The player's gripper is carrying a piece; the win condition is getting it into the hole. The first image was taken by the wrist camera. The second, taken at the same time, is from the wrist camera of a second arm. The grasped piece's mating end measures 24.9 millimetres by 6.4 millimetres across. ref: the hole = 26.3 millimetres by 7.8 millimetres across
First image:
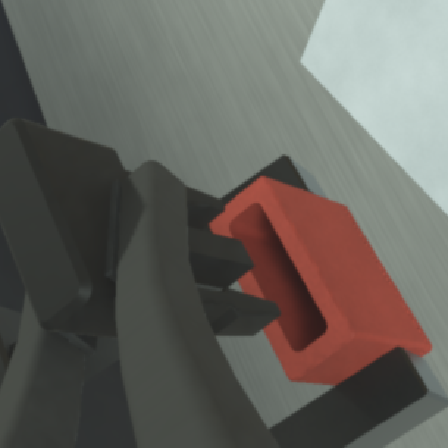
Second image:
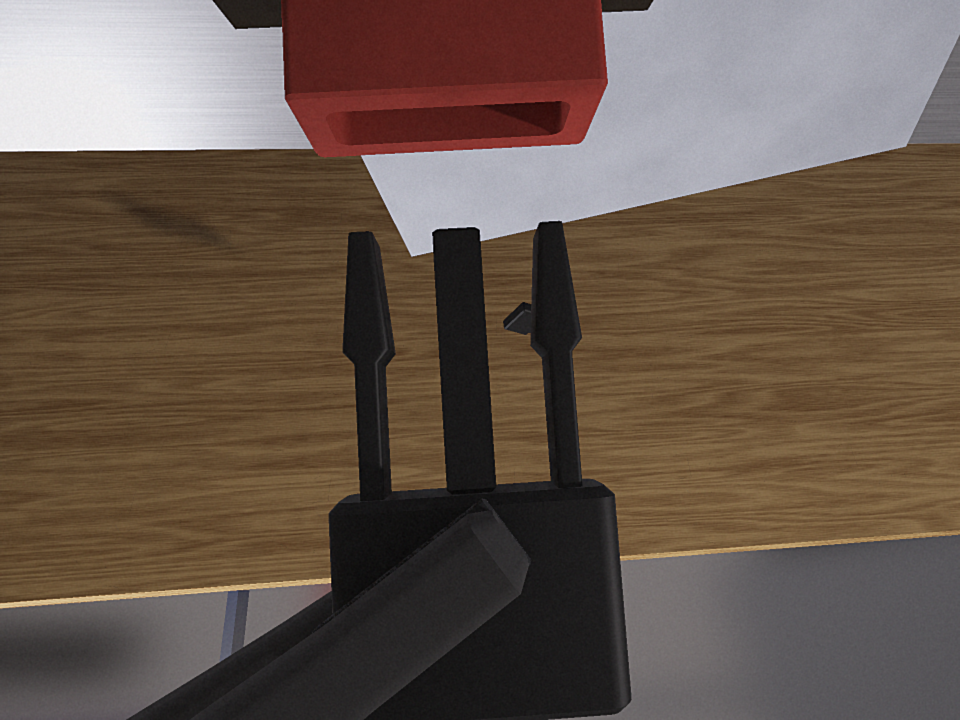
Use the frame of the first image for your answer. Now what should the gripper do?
It's lined up and straight, so push it straight in.

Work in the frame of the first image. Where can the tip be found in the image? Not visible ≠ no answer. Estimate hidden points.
(235, 265)

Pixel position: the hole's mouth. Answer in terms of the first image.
(275, 274)

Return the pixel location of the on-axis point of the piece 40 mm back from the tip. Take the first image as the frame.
(72, 228)

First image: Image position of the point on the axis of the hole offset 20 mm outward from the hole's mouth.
(210, 259)

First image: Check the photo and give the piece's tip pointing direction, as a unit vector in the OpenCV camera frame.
[0.59, 0.29, 0.75]

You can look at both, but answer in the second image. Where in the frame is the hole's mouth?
(449, 124)

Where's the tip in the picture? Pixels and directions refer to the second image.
(456, 235)

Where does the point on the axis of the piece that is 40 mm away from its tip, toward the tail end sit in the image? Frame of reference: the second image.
(479, 613)

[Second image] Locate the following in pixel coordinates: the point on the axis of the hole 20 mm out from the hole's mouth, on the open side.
(460, 301)

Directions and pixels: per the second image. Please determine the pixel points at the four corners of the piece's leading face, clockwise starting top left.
(347, 232), (562, 220), (554, 238), (358, 249)

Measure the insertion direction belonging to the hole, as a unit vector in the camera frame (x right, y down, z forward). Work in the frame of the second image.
[-0.06, -0.99, 0.09]

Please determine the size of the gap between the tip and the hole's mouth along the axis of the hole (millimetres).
12.7 mm

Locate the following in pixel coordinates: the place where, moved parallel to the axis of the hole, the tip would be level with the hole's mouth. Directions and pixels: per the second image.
(449, 124)

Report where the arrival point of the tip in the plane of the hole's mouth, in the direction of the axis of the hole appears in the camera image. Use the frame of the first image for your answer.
(275, 274)
